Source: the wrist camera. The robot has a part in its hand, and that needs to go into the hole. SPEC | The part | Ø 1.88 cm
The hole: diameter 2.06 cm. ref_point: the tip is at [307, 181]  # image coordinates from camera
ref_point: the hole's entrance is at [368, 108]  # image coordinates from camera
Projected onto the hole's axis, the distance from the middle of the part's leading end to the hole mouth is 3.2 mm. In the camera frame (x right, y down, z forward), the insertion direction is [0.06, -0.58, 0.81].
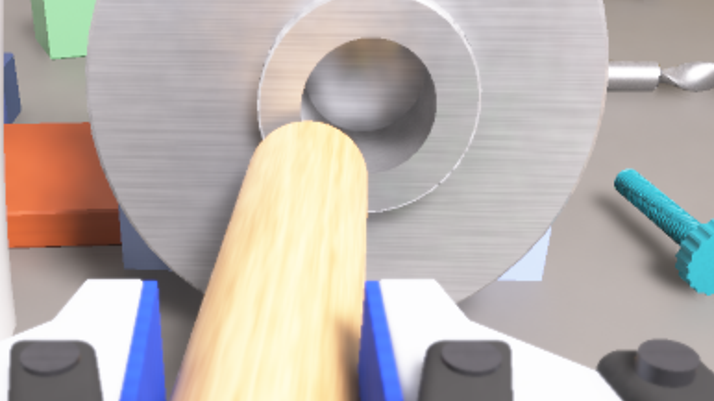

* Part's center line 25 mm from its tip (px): [295, 245]
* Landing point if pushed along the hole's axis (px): [307, 174]
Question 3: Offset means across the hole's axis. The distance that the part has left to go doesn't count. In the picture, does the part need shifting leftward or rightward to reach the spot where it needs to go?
It needs shifting rightward.
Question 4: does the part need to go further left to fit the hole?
no
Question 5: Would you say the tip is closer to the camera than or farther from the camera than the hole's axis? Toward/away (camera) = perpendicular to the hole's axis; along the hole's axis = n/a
Farther
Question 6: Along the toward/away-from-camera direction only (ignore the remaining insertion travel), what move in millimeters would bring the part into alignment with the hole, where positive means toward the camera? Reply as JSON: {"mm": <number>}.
{"mm": 10.0}
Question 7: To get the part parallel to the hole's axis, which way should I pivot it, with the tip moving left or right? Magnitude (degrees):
2° left
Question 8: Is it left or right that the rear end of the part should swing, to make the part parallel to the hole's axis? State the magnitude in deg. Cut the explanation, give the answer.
2° right
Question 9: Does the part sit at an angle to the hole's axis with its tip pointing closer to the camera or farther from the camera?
Farther
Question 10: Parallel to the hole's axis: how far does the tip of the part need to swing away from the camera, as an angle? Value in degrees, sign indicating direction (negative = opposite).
-2
